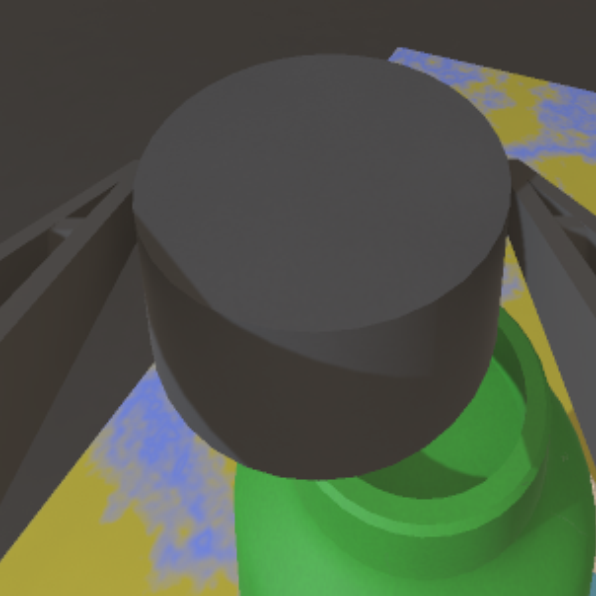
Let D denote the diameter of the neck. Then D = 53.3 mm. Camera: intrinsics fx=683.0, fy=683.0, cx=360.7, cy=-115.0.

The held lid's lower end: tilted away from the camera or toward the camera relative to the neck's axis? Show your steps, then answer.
Lower end at [326, 286]
20 mm back along its center line: [325, 194]
If it were straight, that would be at [325, 190]
The difference has a component of 4.2 px toward the camera
At about 4.47 px/mm, that's 4.2 / 4.47 = 0.9 mm
Its top leans asin(0.9 / 20) = 3° that way, so its lower end points away from the camera
=> Away
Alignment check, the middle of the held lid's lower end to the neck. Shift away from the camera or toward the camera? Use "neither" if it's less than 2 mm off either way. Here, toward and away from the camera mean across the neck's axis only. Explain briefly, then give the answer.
Lower end at [326, 286], neck at [415, 374]
Gap along the axis ≈ 34.7 mm
Pushed straight on, it lands at [328, 433]
Its miss has a component of 61.7 px toward the camera
Scale that way ≈ 5.24 px/mm
Offset = 61.7 / 5.24 = 11.8 mm
=> Away
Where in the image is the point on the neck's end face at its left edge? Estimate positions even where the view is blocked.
[289, 370]
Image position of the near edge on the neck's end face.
[422, 524]
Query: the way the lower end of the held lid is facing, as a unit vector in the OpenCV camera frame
[-0.01, 0.94, 0.34]
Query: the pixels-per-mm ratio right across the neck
5.0
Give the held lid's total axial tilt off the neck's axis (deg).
3°
